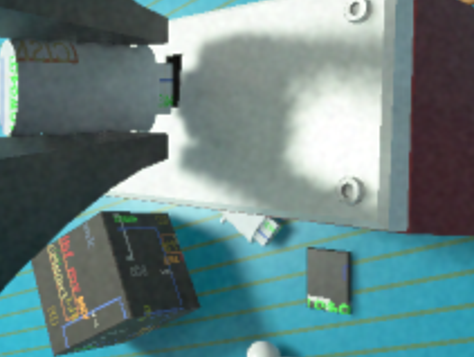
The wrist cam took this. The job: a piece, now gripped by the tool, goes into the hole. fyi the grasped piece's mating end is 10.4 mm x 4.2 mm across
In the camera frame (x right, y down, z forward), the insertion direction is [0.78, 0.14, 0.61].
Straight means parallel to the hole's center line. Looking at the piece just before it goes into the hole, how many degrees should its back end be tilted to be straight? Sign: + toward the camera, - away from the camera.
-2.3°
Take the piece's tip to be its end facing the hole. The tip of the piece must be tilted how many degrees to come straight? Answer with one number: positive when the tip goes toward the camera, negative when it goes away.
+2.3°
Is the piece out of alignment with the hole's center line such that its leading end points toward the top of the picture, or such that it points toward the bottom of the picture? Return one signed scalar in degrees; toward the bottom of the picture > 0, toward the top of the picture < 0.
-8.0
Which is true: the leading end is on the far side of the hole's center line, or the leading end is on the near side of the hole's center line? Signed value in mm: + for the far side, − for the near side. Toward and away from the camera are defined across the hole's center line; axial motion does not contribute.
-2.3
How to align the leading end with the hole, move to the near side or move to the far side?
Far side
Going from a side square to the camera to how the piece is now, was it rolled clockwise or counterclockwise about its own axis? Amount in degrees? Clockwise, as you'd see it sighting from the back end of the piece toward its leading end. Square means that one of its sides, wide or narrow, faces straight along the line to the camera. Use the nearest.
0.9 degrees counterclockwise
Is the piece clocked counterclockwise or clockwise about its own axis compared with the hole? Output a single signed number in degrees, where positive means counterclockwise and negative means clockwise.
-2.6
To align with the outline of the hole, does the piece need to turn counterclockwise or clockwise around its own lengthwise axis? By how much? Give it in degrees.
2.6 degrees counterclockwise
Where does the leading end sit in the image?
[165, 89]
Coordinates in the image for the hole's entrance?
[171, 81]
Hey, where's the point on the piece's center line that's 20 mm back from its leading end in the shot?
[87, 88]
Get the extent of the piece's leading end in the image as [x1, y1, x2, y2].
[159, 65, 172, 113]
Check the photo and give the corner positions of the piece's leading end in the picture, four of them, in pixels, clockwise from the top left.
[159, 65], [172, 65], [172, 113], [159, 112]
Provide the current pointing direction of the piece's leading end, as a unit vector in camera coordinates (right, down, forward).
[0.78, 0.00, 0.63]
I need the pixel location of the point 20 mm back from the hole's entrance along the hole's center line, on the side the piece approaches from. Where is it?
[96, 64]
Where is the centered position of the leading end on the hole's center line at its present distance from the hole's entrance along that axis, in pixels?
[160, 78]
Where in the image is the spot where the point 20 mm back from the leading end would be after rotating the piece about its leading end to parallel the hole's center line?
[86, 73]
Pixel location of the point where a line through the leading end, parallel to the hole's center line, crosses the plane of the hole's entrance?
[177, 91]
